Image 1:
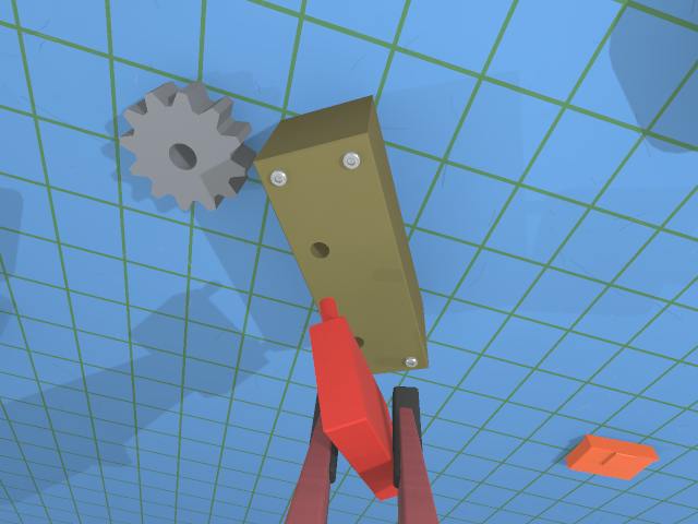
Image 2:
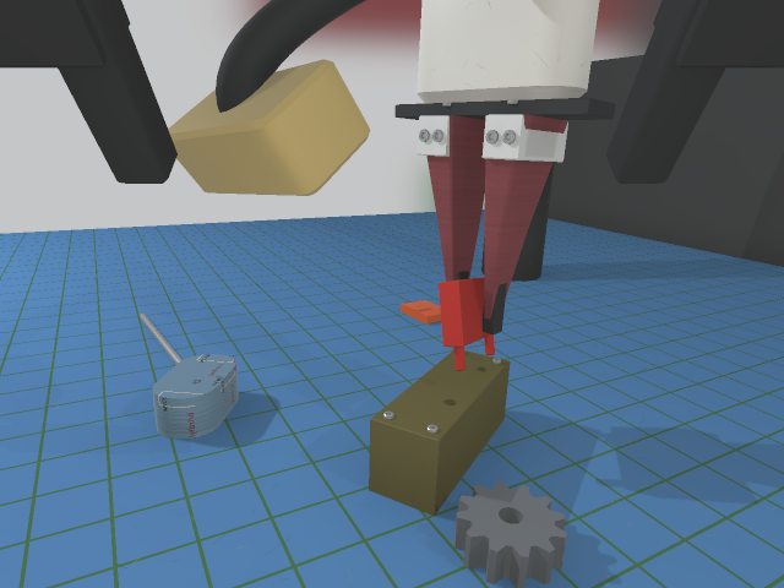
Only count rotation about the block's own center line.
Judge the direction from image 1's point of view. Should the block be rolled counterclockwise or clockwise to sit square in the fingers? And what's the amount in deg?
clockwise, 15.6°

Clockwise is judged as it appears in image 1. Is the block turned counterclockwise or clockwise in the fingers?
counterclockwise

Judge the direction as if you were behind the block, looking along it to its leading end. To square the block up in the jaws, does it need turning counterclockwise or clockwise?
clockwise

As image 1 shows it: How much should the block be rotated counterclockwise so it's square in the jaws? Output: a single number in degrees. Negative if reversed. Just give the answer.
-15.6
